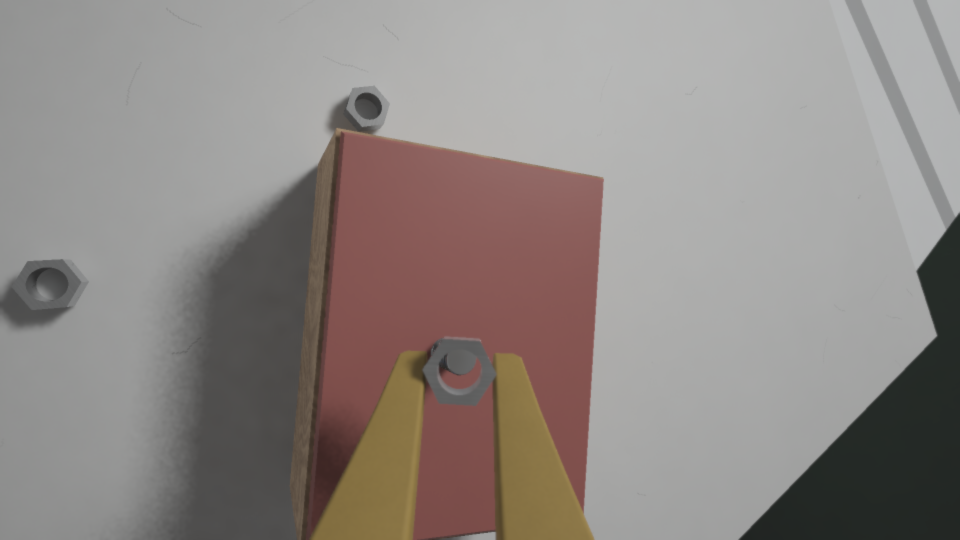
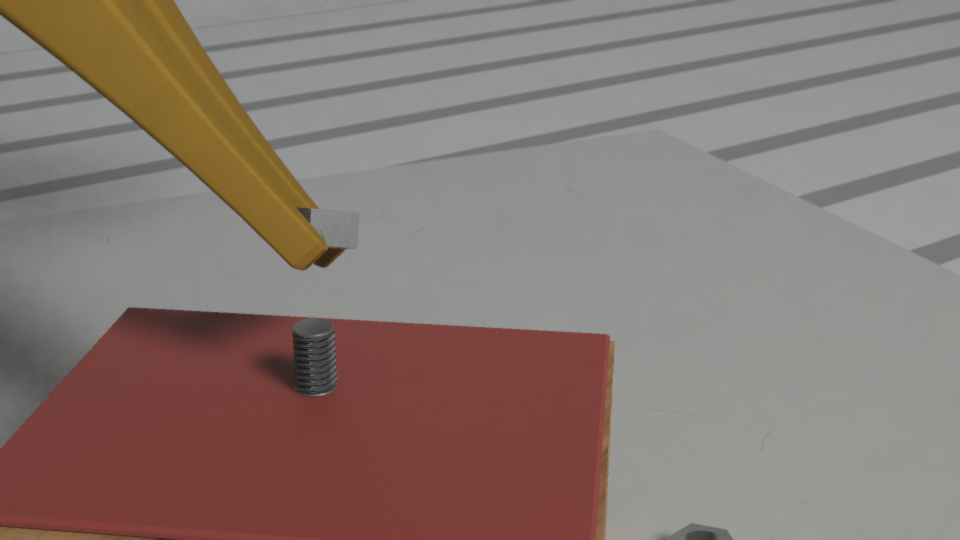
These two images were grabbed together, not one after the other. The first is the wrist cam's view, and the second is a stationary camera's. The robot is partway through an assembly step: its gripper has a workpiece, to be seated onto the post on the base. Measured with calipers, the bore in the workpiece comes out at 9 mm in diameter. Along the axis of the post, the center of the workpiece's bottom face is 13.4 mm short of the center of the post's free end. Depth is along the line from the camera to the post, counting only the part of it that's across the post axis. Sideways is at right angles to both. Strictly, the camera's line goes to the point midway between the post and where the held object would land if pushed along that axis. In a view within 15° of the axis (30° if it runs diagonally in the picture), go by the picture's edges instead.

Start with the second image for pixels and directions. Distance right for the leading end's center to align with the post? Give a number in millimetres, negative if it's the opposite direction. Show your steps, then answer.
Leading end at (318, 246), post at (313, 326)
Gap along the axis ≈ 13.4 mm
Pushed straight on, it lands at (321, 313)
Its miss has a component of 9.1 px right
Scale that way ≈ 5.47 px/mm
Offset = 9.1 / 5.47 = 1.7 mm
Final answer: -1.7
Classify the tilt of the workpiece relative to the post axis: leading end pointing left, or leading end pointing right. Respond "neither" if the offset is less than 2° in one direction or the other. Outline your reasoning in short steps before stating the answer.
Leading end at (318, 246)
10 mm back along its center line: (322, 191)
If it were straight, that would be at (315, 194)
The difference has a component of 6.4 px right
At about 5.57 px/mm, that's 6.4 / 5.57 = 1.1 mm
Its rear end leans asin(1.1 / 10) = 6° that way, so its leading end points left
Final answer: left
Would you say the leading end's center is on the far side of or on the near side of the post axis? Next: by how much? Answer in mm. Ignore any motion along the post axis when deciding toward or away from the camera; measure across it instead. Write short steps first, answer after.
The second image: leading end at (318, 246), post at (313, 326)
The first image: leading end at (459, 367), post at (462, 359)
Let g be the gap along the axis, d the offset away from the second image's camera, and s the offset to the right in the second image
s ≈ 1.7 mm
In the second image it looks 14.5 mm out along the axis: 0.91 g + 0.43 d = 14.5
In the first image it looks 0.2 mm out along the axis: 0.39 g - 0.75 d - 0.53 s = 0.2
Solving: g = 13.3 mm, d = 5.5 mm
Final answer: 5.5 mm to the far side
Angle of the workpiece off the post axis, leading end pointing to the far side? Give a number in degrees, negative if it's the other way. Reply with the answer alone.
-20
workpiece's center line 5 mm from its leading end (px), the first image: (459, 370)
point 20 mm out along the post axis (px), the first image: (497, 374)
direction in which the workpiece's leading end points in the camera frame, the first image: [-0.03, 0.07, 1.00]
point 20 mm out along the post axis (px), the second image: (307, 223)
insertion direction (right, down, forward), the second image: [0.00, 0.92, 0.38]
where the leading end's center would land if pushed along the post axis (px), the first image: (439, 358)
